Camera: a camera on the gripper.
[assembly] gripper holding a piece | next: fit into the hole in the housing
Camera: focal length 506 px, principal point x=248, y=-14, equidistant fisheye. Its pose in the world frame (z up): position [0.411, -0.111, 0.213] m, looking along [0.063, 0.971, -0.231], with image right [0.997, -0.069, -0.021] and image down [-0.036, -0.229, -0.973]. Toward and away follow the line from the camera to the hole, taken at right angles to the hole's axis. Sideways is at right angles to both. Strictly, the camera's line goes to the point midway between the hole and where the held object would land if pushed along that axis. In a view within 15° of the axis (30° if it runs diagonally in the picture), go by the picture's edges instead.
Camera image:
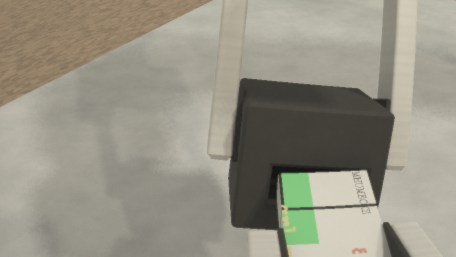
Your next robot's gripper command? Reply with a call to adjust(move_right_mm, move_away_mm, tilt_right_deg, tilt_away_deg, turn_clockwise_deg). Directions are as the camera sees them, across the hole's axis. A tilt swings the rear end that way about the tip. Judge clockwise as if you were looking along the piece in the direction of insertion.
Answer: adjust(-1.8, 2.6, 12, -19, 7)

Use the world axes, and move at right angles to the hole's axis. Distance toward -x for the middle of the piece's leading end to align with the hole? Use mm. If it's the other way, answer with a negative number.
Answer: 1

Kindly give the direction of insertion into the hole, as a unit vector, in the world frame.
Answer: [0.00, 0.98, -0.22]

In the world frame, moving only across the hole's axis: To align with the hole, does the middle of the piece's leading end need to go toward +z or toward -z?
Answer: -z

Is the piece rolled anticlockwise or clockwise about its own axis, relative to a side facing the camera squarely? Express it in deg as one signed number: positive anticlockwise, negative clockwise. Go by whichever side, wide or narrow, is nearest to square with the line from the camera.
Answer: -13

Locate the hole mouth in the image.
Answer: x=317, y=190

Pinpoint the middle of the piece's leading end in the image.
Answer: x=321, y=184

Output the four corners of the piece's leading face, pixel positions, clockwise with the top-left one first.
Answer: x=278, y=173, x=366, y=170, x=361, y=193, x=276, y=197

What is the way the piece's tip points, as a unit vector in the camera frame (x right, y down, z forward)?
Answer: [-0.02, -0.38, 0.92]

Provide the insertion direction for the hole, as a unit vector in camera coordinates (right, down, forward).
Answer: [-0.06, -0.01, 1.00]

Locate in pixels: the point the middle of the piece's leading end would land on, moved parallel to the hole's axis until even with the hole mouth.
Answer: x=319, y=181

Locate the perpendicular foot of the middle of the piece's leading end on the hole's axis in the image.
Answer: x=319, y=193

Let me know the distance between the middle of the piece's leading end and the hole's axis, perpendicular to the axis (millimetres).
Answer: 3 mm
